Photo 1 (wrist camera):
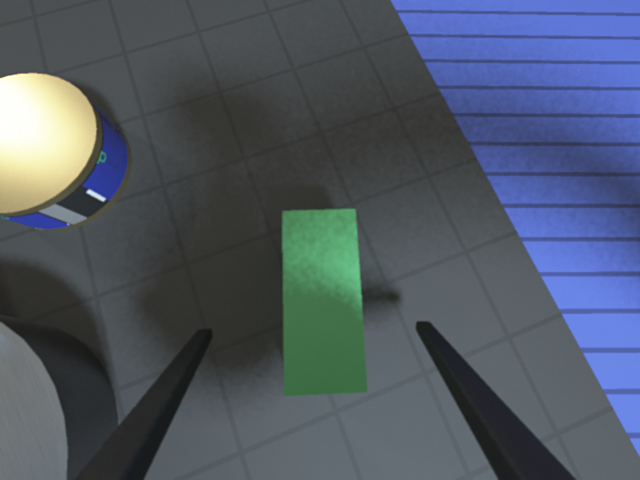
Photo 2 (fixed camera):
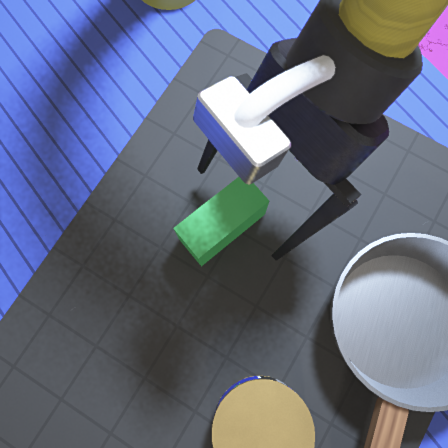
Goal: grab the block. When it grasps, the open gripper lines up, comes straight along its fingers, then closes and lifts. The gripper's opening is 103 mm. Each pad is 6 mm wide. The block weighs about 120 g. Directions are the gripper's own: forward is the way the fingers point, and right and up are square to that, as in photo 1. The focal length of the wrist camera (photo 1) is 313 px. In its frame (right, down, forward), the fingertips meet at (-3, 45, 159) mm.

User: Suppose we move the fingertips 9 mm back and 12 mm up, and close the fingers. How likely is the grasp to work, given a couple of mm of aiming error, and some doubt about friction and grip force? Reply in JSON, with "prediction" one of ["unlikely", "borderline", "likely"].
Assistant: {"prediction": "likely"}
